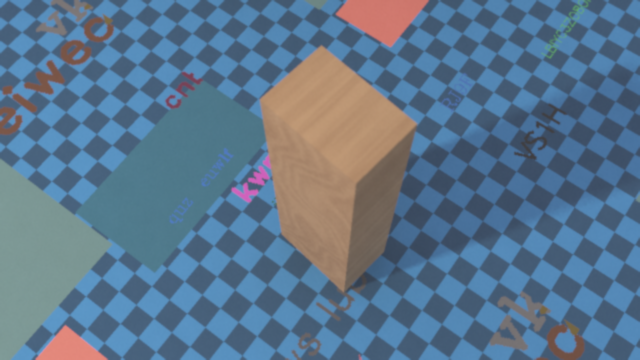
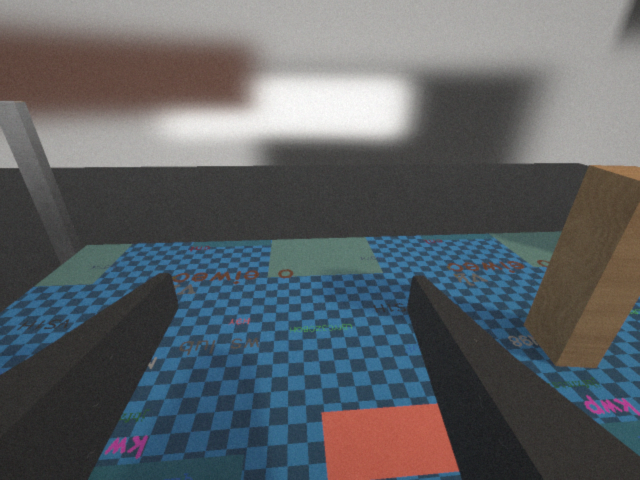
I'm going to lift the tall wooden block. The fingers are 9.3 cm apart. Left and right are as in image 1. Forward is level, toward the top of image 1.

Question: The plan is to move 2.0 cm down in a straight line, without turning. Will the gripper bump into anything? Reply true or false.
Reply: false
